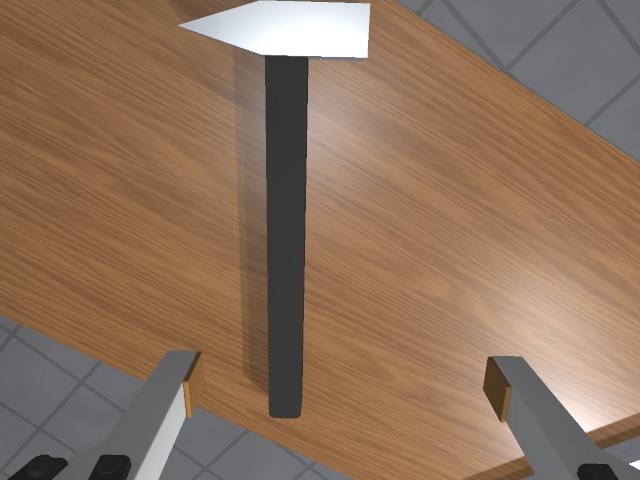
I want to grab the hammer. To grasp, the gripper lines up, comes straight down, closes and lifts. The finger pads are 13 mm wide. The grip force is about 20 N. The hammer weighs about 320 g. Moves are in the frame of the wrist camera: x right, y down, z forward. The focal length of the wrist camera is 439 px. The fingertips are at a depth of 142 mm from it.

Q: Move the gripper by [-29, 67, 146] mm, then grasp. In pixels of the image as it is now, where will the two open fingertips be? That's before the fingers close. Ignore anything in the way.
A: [218, 405] and [356, 407]

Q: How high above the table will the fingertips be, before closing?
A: 5 mm

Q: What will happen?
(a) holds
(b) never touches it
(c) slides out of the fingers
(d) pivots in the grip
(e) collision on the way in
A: d

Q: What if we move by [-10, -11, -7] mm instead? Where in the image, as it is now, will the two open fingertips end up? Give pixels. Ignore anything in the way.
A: [165, 340] and [461, 345]
